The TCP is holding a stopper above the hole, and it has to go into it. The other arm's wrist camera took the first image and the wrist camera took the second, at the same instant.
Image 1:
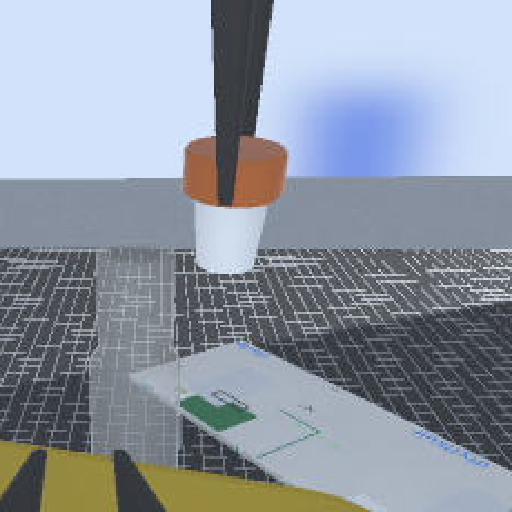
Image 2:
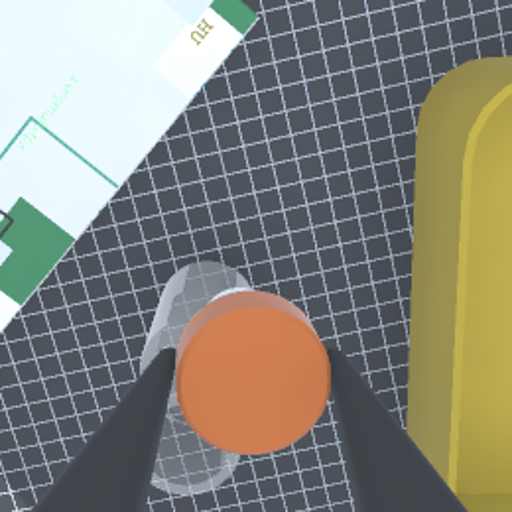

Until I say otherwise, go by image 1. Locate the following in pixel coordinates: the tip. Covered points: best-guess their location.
(224,262)
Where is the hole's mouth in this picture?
(135,251)
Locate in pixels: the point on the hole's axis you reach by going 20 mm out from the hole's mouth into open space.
(135,195)
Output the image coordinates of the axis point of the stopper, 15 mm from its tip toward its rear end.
(229,218)
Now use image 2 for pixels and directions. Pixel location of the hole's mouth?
(185,445)
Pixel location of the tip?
(239,324)
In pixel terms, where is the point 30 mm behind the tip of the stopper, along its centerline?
(251,370)
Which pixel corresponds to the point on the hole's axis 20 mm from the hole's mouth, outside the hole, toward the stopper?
(178,490)
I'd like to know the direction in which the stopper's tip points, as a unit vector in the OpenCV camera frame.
[-0.10, -0.18, 0.98]
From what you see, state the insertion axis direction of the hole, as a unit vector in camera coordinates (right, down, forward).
[0.00, -0.24, 0.97]
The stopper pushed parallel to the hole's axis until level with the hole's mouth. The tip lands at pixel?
(239,320)
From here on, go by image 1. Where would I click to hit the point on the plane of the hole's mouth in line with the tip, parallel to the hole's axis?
(224,270)
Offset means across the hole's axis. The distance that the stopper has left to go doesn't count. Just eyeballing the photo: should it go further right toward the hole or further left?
It should go further left.
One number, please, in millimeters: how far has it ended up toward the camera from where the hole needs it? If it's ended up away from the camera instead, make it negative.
+20.2 mm
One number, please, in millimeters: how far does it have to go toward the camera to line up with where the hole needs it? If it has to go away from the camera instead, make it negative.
-20.2 mm
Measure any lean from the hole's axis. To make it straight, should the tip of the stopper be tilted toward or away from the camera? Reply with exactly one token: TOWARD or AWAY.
TOWARD
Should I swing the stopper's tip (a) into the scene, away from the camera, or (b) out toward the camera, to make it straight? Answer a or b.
b
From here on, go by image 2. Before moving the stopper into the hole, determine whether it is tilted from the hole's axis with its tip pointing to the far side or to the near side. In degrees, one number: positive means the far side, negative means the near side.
4
